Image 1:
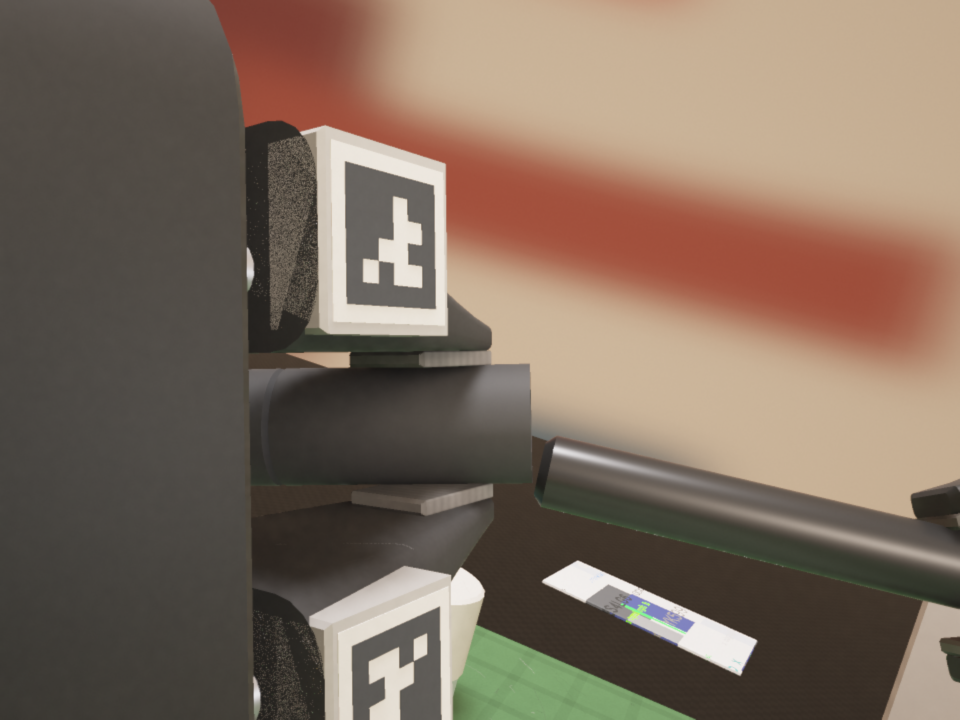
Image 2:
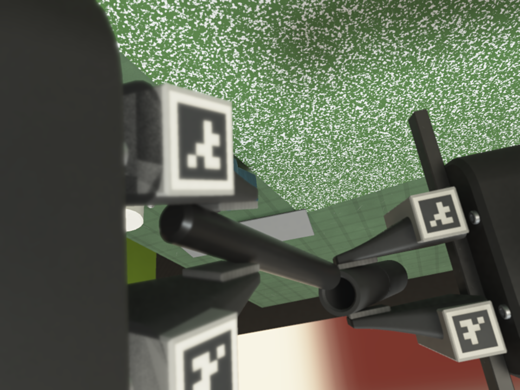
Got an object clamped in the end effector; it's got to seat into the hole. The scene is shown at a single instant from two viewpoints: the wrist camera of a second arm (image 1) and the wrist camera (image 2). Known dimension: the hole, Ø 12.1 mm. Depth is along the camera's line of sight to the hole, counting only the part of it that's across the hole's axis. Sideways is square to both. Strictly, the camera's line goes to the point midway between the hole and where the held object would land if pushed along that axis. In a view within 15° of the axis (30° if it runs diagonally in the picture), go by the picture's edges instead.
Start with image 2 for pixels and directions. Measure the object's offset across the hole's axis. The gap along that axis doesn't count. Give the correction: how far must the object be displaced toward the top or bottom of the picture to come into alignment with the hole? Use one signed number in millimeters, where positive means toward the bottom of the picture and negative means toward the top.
+6.9 mm

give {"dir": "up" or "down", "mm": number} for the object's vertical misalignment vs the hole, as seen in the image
{"dir": "up", "mm": 6.9}

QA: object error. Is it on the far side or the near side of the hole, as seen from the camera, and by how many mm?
Far side, 1.3 mm

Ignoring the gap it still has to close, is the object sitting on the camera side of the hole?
No

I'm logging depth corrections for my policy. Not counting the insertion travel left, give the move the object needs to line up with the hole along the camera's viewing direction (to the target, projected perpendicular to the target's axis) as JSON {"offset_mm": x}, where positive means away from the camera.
{"offset_mm": -1.3}

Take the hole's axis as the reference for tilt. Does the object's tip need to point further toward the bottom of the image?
No

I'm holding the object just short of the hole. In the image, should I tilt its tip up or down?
Up
